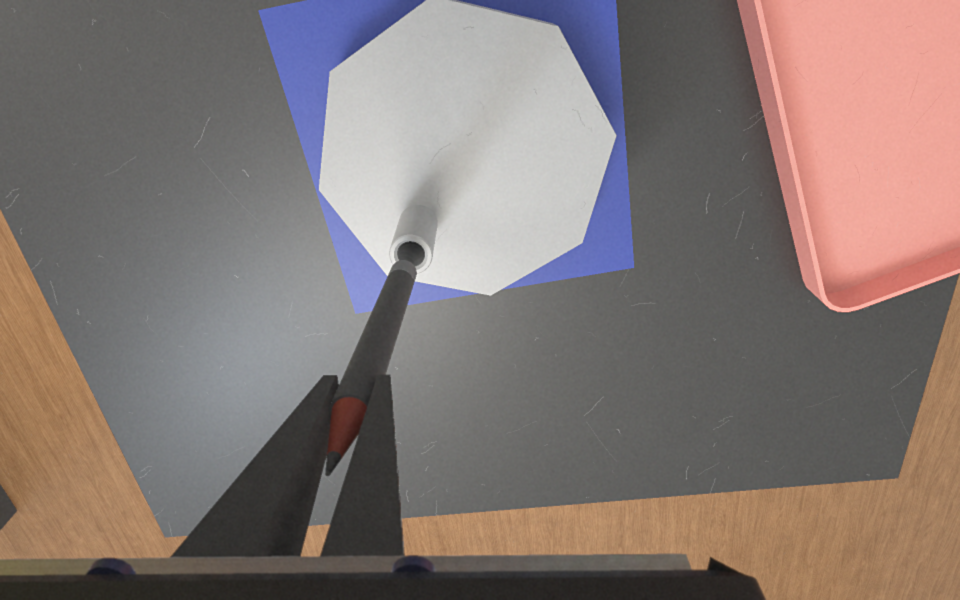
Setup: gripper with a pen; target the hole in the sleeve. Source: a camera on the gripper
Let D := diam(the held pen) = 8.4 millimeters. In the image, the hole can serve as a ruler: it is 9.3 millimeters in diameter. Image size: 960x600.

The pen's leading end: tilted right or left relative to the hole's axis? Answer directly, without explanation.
right
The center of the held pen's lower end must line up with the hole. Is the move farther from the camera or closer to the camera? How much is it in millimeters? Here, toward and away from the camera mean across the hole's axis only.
closer, 2 mm
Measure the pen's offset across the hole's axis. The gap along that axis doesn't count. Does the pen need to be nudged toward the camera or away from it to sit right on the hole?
Toward it
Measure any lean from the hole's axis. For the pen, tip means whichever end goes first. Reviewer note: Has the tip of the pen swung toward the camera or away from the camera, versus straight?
The tip has swung 5.4° away from the camera.
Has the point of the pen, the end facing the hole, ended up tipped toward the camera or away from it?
Away from it
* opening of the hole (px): (410, 255)
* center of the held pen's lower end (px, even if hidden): (404, 271)
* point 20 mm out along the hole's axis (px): (404, 282)
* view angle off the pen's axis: 20.7°
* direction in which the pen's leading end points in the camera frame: [0.01, -0.38, 0.93]
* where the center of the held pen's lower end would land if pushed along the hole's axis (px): (406, 260)
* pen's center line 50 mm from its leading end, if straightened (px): (382, 358)
